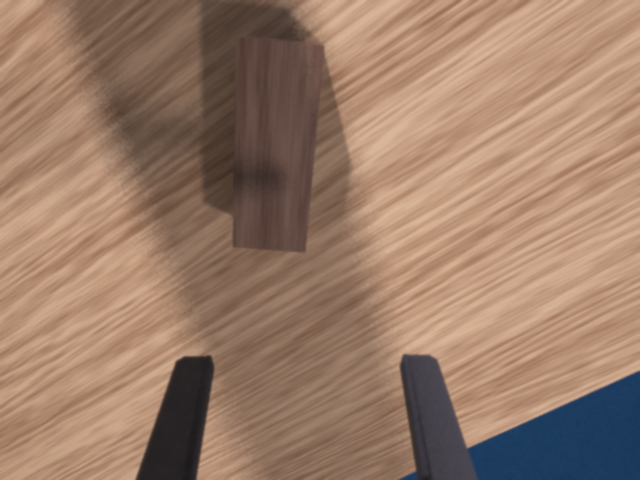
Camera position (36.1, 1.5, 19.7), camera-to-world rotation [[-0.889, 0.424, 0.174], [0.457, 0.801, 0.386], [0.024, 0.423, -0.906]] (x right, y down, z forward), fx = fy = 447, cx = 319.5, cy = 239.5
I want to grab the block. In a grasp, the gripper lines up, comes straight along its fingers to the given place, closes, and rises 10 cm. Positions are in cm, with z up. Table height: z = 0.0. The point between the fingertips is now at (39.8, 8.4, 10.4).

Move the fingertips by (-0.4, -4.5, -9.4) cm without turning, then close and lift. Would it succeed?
Yes.

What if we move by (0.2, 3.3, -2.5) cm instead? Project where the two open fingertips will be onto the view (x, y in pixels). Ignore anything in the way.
(275, 382) and (419, 381)

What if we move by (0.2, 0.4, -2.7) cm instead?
(231, 315) and (383, 315)

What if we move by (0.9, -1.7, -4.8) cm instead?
(191, 243) and (333, 243)

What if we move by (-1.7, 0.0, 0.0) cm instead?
(271, 334) and (463, 334)
